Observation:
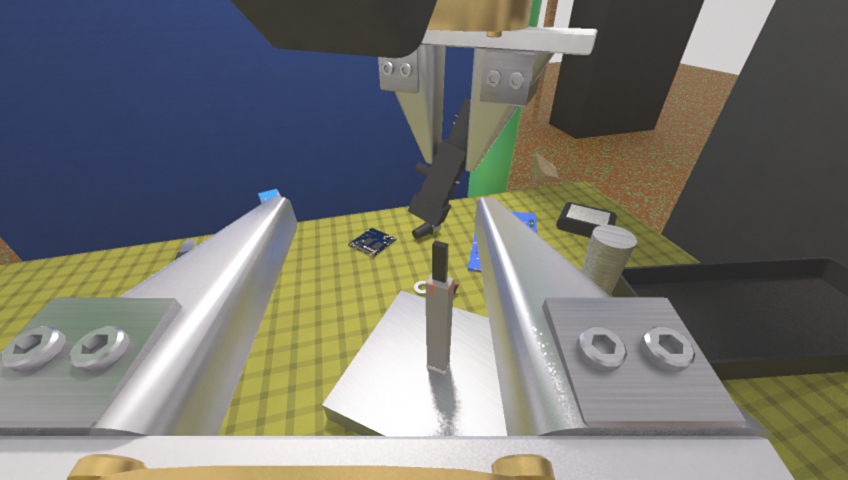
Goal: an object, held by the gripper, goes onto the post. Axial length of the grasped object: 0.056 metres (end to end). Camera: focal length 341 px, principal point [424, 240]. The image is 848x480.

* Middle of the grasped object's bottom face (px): [426, 216]
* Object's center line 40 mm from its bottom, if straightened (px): [425, 136]

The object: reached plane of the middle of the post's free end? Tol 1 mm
No
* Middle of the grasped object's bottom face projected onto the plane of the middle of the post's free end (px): [426, 240]
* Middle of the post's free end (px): [440, 242]
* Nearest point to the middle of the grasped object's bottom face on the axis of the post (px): [440, 218]
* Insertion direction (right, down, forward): [0.01, 0.80, 0.60]

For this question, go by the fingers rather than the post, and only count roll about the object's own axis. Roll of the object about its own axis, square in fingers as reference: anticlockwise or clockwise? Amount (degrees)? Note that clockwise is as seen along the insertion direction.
Anticlockwise, 3°

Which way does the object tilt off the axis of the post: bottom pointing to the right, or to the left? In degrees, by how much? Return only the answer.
Left, 22°

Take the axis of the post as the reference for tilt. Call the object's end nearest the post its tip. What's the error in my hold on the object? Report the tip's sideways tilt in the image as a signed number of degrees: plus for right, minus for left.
-22°

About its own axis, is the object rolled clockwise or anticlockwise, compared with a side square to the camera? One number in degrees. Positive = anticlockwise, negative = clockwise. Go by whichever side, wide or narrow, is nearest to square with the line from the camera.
-14
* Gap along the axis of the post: 14.8 mm

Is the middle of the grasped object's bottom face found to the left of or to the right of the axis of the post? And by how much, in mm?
Left, 7.2 mm
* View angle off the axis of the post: 53°

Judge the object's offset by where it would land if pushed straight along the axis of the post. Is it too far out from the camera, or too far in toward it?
Too far out from the camera, 1.9 mm.

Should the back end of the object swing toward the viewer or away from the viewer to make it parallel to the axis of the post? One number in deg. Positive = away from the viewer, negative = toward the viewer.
-10
